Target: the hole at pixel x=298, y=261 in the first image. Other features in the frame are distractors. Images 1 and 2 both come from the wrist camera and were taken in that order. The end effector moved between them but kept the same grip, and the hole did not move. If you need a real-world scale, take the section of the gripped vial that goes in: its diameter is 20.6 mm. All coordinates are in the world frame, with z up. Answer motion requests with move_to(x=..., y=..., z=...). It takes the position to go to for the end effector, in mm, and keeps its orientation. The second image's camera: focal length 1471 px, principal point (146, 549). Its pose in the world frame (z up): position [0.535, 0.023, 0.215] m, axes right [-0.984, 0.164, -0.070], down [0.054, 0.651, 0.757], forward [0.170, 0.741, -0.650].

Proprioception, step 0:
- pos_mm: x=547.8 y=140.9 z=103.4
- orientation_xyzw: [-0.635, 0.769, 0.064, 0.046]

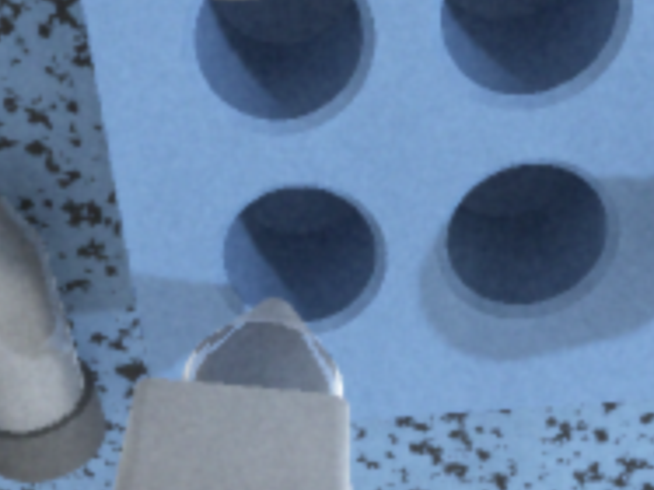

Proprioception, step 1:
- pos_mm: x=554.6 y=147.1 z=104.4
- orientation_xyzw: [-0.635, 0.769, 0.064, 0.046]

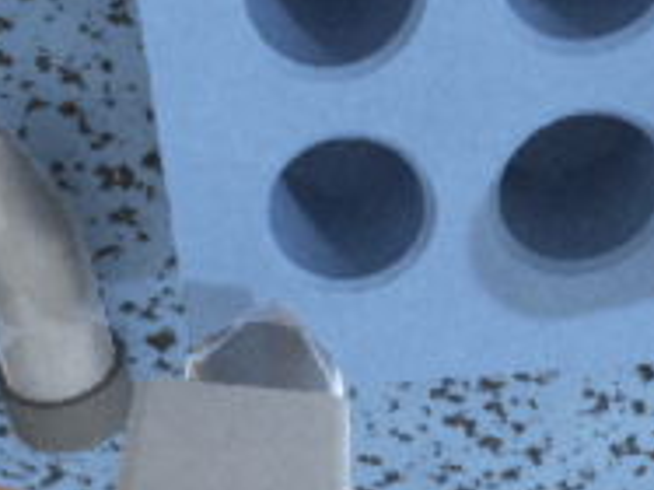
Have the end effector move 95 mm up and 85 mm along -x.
move_to(x=469.6, y=147.1, z=199.4)
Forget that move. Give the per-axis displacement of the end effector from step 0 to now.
x=6.8 y=6.2 z=1.0
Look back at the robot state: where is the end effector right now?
x=554.6 y=147.1 z=104.4
